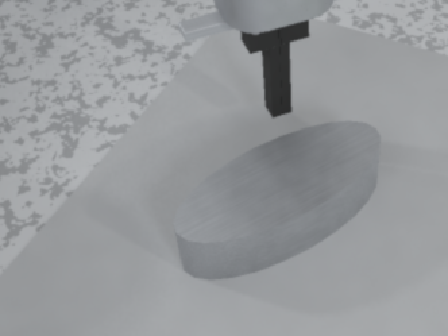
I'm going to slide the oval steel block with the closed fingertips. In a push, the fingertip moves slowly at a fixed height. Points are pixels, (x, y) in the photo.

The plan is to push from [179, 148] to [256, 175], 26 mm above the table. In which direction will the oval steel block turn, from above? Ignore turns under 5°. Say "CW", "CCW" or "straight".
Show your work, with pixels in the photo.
In the photo, it goes mostly right.
The center of mass is at [282, 197]. Projected to the push's height, it's at [282, 184].
The push's line passes through the center of mass.
Pushing right, through the center of mass, slides it with almost no turn.
Answer: straight
